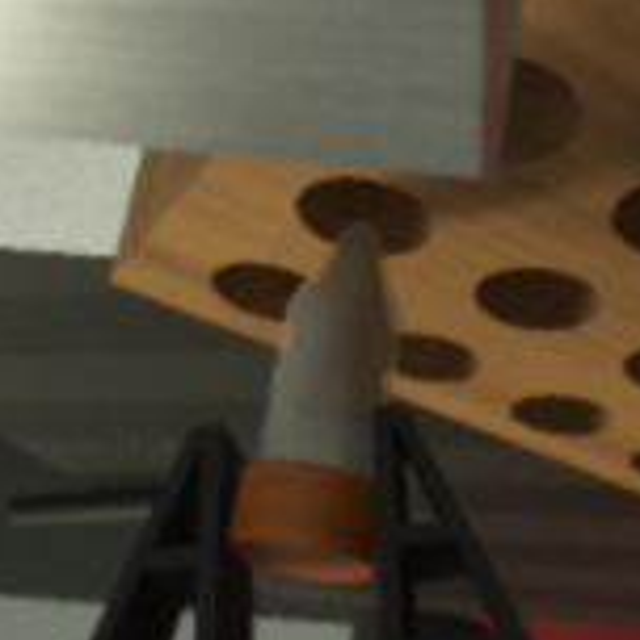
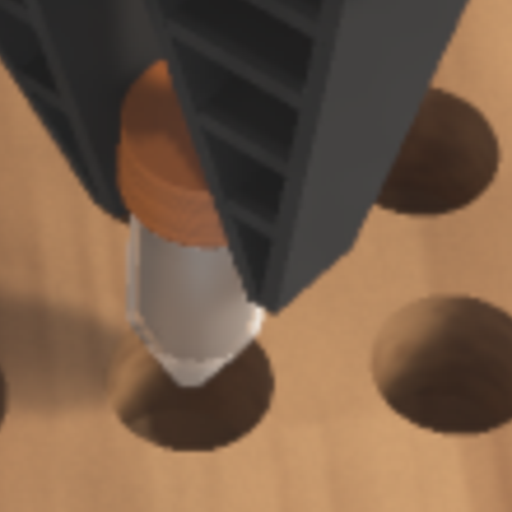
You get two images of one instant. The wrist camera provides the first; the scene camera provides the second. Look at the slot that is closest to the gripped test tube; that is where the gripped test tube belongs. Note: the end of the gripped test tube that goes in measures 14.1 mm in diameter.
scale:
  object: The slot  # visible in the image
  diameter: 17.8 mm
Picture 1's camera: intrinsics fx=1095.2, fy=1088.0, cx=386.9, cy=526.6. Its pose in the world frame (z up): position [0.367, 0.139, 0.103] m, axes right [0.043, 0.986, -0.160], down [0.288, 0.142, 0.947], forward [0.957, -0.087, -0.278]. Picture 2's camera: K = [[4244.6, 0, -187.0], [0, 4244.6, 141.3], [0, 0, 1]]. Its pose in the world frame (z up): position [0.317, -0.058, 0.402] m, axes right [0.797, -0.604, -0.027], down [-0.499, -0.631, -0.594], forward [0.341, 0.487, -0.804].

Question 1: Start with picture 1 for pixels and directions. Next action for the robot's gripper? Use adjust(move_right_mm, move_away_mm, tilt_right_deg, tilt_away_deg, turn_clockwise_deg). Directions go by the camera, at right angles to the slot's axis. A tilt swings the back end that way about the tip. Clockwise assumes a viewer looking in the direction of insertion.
adjust(0.0, 0.0, 0, 0, 0)
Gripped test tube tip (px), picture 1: (362, 228)
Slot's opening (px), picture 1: (364, 218)
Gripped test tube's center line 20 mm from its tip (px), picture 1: (335, 372)
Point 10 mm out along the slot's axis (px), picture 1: (351, 288)
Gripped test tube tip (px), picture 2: (189, 372)
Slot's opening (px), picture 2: (189, 380)
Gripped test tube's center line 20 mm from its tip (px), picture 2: (198, 263)
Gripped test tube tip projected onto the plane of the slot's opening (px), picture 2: (189, 380)
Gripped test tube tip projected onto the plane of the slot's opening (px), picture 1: (364, 218)
